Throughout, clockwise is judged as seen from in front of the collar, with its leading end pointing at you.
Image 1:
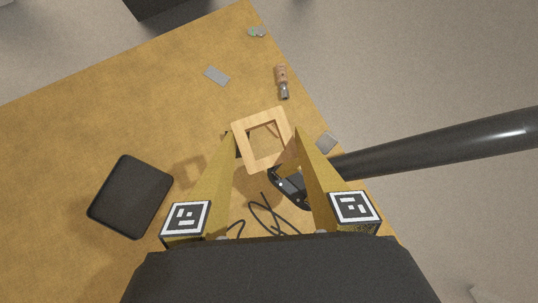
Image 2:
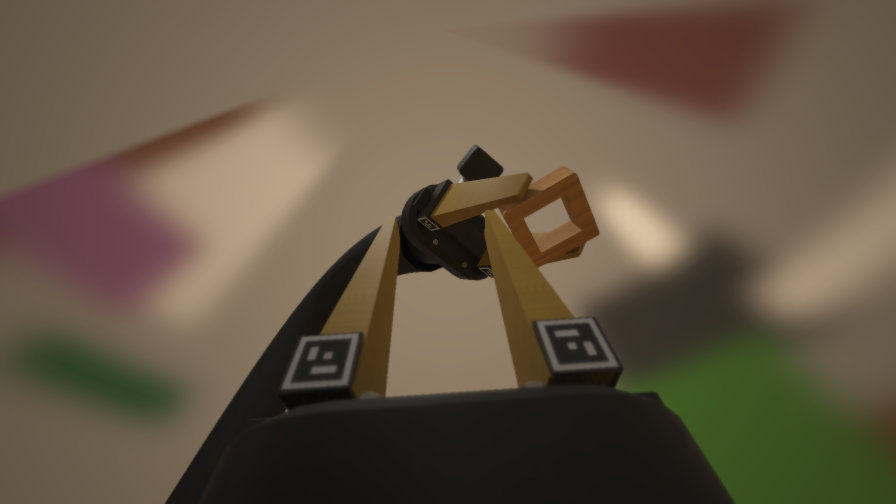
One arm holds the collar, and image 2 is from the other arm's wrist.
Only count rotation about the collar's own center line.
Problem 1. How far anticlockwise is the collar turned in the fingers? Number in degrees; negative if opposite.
-16

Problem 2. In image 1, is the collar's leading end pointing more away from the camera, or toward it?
Away
